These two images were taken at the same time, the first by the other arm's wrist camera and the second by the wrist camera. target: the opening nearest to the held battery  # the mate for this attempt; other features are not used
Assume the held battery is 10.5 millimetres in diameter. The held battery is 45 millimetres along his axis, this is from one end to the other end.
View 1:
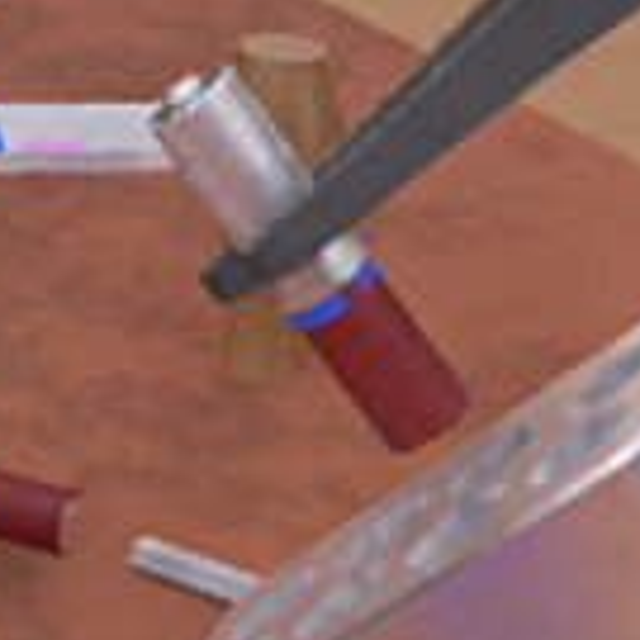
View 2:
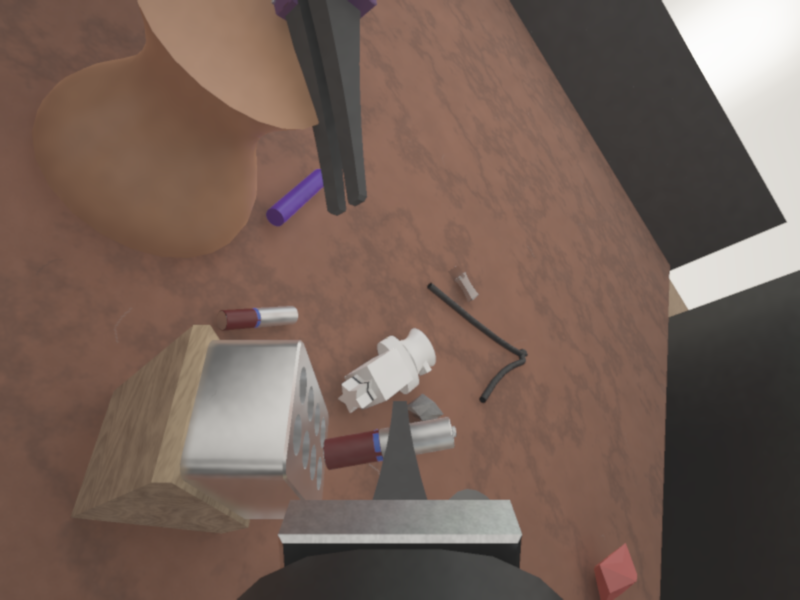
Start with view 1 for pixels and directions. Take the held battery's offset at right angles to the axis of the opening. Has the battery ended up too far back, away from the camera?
Yes

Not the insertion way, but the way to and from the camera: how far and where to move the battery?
2.4 mm closer to the camera

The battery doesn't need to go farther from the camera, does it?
No, it doesn't.

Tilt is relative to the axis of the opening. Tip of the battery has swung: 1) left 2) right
1

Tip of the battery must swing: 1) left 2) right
2

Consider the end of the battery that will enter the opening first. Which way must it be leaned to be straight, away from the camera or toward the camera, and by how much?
Toward the camera, 11°

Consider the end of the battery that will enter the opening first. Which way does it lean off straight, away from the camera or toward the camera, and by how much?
Away from the camera, 11°

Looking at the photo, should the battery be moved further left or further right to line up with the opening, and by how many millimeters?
Further right, 3.2 mm

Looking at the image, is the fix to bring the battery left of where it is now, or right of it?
The fix is to bring it right.

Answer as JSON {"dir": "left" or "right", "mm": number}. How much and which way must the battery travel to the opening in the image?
{"dir": "right", "mm": 3.2}
